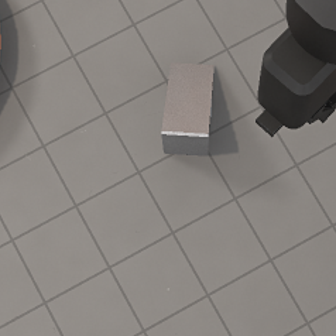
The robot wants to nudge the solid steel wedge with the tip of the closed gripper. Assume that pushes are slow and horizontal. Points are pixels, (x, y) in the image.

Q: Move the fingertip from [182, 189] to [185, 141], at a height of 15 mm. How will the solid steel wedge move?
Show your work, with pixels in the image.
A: In the image, it goes mostly up.
The center of mass is at [187, 115].
The push's line passes through the center of mass.
Pushing up, through the center of mass, slides it with almost no turn.
Answer: It slides along with almost no turn.
